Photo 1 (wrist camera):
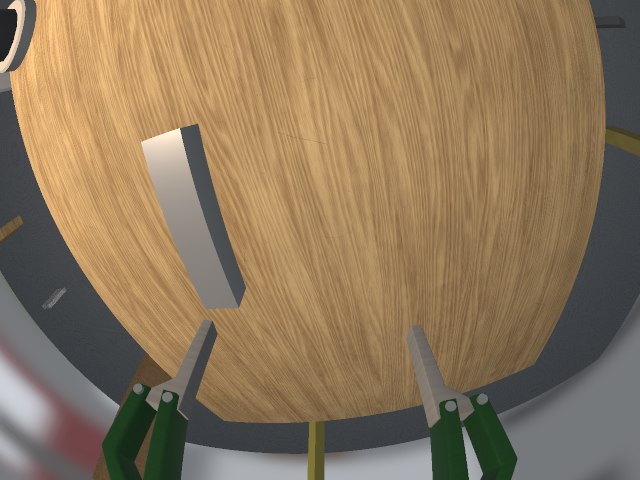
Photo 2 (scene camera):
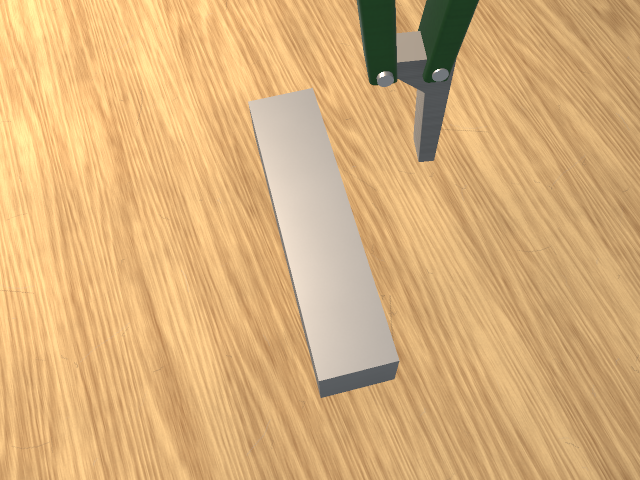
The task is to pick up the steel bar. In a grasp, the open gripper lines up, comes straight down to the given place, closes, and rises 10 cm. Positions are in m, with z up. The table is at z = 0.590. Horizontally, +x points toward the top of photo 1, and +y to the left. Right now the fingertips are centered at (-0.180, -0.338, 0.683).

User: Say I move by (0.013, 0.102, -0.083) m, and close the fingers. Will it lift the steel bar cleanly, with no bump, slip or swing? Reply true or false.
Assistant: true

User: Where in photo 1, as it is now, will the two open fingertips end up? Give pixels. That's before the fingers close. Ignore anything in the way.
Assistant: (140, 229) and (241, 230)

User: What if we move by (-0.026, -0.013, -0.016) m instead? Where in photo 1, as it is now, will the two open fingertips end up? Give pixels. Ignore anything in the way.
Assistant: (253, 338) and (412, 338)

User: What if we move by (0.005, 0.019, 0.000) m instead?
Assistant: (179, 317) and (371, 328)

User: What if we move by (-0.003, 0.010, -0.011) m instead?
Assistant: (206, 315) and (383, 322)

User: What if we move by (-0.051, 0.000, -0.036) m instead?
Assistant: (248, 336) and (380, 339)
